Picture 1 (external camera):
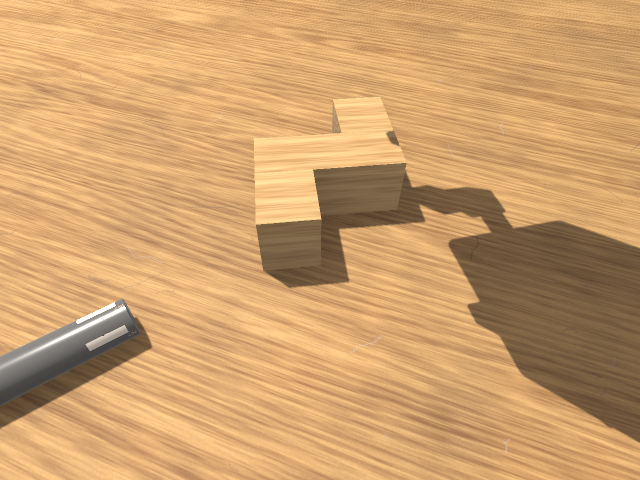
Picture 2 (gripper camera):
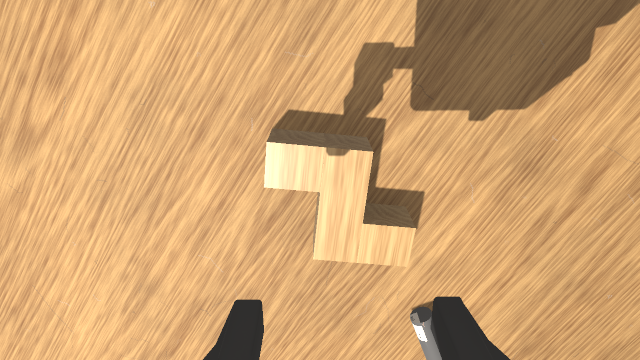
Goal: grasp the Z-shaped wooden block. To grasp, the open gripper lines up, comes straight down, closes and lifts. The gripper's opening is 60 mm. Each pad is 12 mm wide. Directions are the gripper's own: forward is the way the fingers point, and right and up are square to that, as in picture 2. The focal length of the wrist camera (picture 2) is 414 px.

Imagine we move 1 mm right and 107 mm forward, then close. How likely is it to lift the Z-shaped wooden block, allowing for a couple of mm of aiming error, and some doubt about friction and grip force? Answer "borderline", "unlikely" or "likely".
borderline

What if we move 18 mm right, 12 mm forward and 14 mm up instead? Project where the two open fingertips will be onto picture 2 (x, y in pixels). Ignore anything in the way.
(312, 263) and (474, 261)

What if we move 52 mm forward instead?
(277, 243) and (403, 241)
